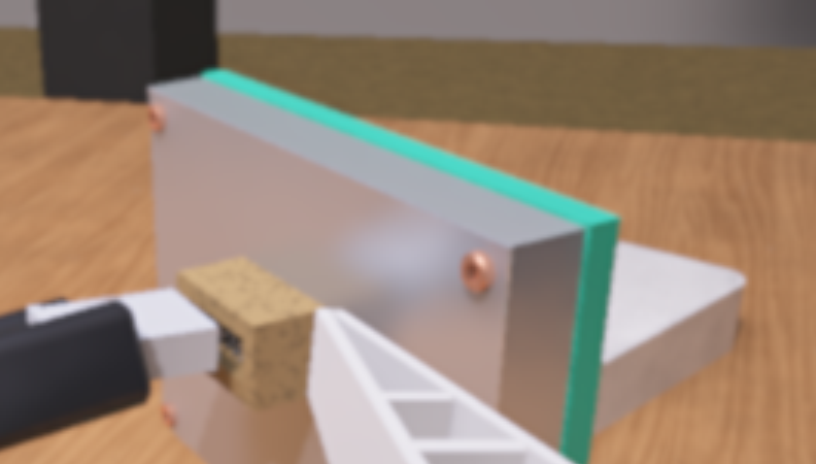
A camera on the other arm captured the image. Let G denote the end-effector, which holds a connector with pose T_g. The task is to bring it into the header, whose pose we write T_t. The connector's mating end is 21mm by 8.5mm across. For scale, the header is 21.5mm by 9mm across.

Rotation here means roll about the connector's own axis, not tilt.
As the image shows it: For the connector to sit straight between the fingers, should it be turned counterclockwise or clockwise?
counterclockwise
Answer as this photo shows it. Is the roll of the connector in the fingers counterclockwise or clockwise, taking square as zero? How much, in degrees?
clockwise, 18°
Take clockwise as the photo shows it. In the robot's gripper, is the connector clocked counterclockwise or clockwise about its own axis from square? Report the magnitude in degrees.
clockwise, 18°
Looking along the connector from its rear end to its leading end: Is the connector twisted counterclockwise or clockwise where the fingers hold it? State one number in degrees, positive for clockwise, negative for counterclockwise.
18
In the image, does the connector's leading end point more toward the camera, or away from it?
away
